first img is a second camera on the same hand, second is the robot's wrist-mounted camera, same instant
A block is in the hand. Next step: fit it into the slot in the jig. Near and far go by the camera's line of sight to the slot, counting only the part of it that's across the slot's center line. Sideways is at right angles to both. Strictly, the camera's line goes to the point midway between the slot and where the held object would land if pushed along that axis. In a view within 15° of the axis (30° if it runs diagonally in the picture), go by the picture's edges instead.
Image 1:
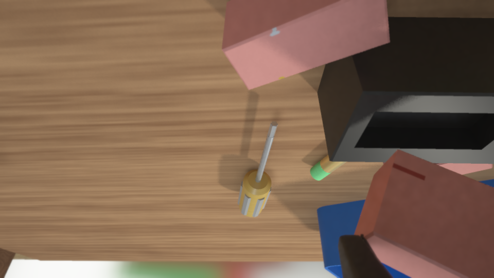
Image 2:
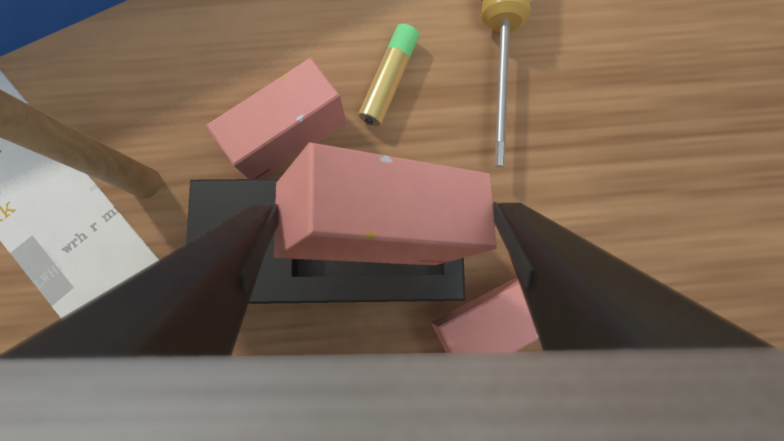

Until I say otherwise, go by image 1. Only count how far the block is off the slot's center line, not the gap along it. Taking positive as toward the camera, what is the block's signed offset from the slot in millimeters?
-2 mm

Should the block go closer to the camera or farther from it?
Closer

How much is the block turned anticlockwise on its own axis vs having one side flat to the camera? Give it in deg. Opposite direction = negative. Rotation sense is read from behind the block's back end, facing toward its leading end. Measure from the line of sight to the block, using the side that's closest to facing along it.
-27.1

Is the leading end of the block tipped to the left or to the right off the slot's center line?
right
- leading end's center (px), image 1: (460,193)
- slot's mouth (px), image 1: (432,132)
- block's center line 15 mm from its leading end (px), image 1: (453,238)
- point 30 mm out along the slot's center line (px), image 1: (471,216)
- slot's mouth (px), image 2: (367,242)
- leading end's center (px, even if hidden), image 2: (359,227)
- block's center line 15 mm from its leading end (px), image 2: (385,214)
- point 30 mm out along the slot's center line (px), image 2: (362,228)
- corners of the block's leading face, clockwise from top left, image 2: (278,186), (428,204), (431,263), (276,255)
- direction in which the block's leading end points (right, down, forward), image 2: [-0.47, 0.23, 0.85]
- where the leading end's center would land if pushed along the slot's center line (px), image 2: (364,238)
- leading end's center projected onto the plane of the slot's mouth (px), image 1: (434,134)

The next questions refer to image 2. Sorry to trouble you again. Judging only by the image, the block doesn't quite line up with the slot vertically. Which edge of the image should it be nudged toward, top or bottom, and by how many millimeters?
Bottom, 1 mm

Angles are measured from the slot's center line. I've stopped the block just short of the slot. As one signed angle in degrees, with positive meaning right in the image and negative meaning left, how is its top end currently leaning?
27.3°

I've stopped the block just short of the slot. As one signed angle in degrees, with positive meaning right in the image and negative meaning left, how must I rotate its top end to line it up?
-27.3°
